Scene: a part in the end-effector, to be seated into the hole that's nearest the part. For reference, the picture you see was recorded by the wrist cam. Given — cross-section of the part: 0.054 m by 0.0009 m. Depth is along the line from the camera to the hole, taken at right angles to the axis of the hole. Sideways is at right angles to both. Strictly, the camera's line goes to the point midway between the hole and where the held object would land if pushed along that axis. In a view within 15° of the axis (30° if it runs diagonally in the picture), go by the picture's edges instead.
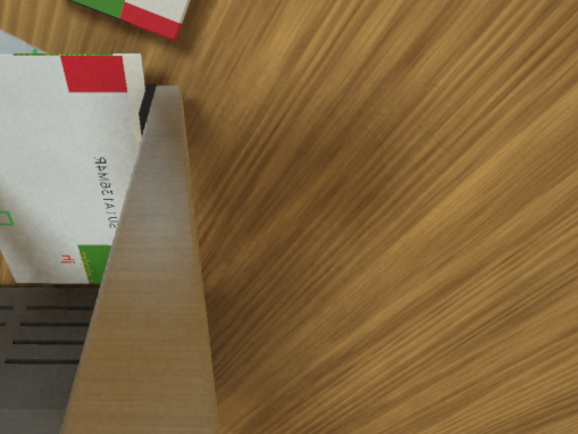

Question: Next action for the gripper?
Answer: It's lined up and straight, so guide it straight in.
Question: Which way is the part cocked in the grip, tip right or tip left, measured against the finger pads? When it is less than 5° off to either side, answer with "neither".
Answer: neither
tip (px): (92, 282)
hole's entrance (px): (99, 308)
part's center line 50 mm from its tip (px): (60, 174)
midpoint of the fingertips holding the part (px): (42, 96)
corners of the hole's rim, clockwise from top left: (29, 305), (169, 306), (169, 310), (28, 309)
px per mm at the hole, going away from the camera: 2.2
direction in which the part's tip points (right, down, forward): [0.01, 0.80, 0.60]
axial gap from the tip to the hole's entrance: 16 mm
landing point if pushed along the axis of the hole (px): (99, 308)
